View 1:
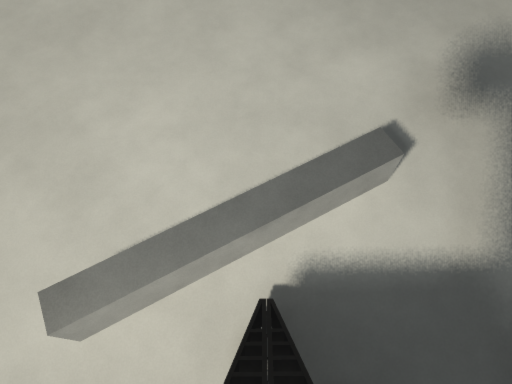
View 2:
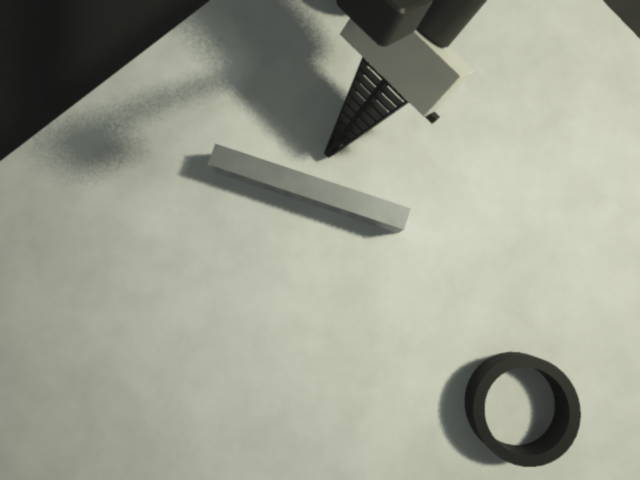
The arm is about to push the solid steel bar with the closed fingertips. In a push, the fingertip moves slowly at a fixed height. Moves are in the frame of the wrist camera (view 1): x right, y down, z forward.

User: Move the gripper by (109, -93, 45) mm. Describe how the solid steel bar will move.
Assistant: It slides along with almost no turn.

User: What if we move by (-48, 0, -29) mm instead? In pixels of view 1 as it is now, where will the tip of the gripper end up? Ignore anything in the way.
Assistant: (153, 333)

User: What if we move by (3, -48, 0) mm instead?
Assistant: (271, 214)
